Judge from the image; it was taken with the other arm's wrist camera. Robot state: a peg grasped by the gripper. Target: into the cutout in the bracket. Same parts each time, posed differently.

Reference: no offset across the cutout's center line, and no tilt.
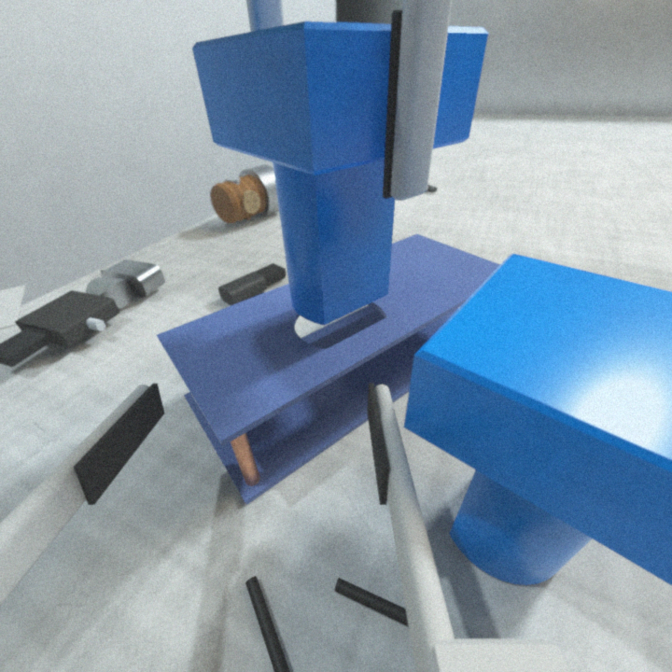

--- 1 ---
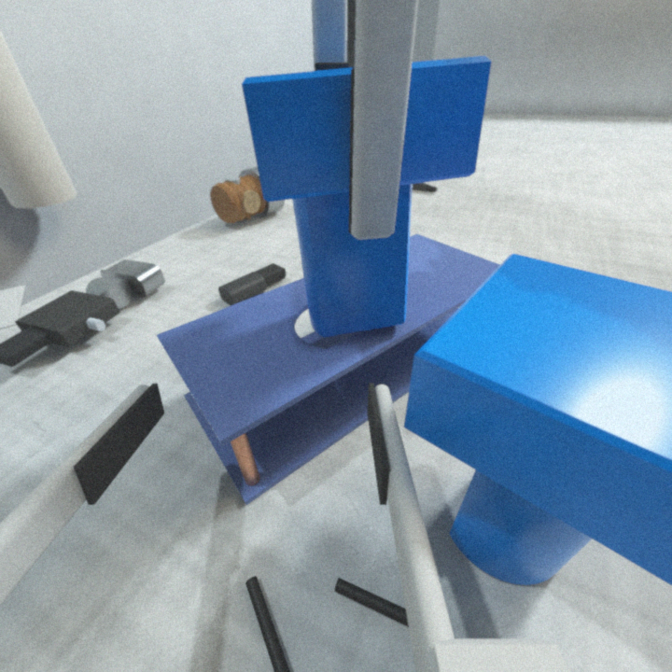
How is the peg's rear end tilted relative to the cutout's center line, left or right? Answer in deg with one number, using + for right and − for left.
-3
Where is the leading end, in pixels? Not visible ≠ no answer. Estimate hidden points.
(357, 317)

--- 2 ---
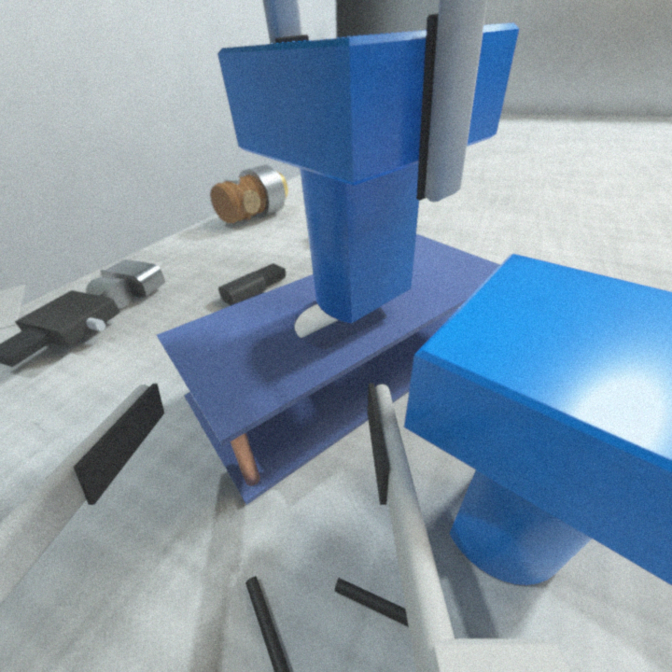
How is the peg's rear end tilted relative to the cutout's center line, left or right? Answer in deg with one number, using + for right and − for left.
-2
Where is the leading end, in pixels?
(363, 295)

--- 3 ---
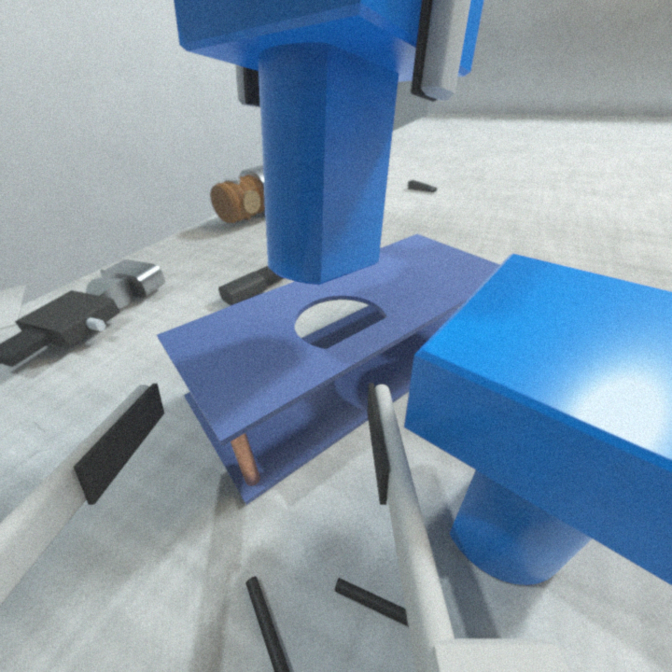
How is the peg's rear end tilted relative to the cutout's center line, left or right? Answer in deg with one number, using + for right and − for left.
5
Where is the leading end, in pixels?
(326, 267)

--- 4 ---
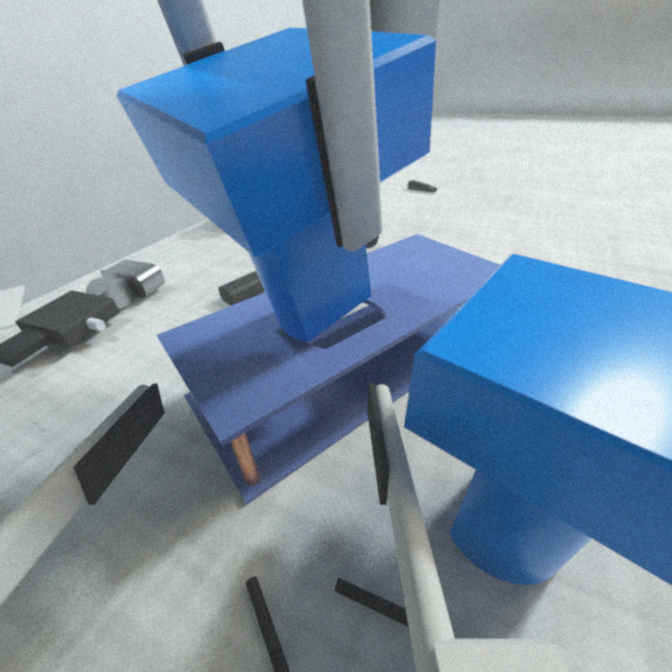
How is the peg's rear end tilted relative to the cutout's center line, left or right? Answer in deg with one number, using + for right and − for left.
-8
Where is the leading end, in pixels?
(324, 306)

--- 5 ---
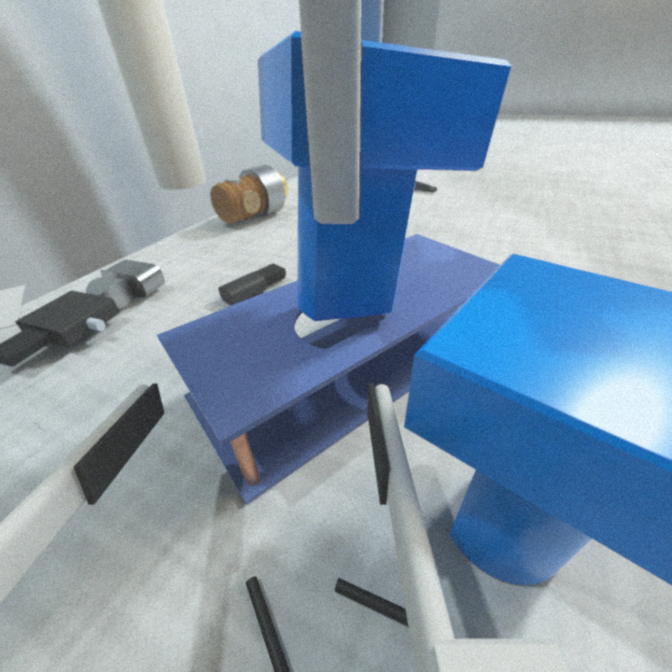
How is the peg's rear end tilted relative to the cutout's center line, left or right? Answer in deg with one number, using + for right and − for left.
6
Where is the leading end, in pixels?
(344, 305)

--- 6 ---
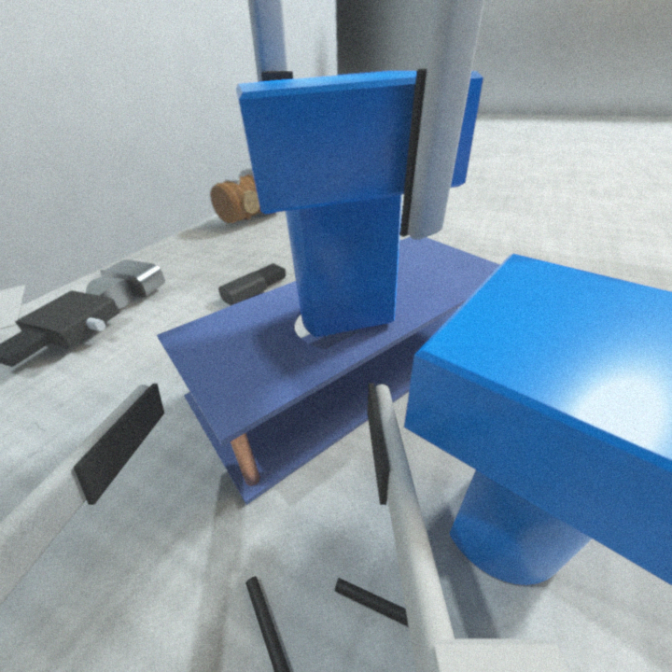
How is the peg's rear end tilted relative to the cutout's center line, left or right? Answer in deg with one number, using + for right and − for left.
-2
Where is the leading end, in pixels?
(348, 316)

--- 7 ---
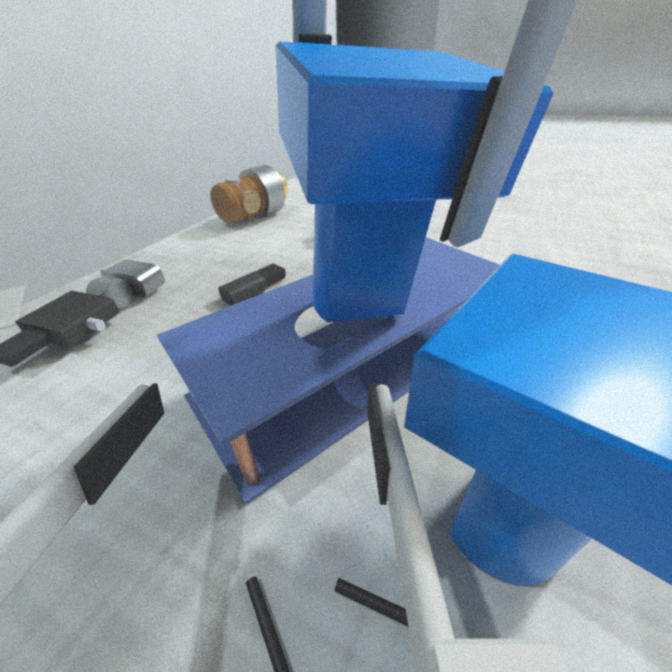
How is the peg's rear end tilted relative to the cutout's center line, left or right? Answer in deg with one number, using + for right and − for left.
6
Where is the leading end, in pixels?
(358, 302)
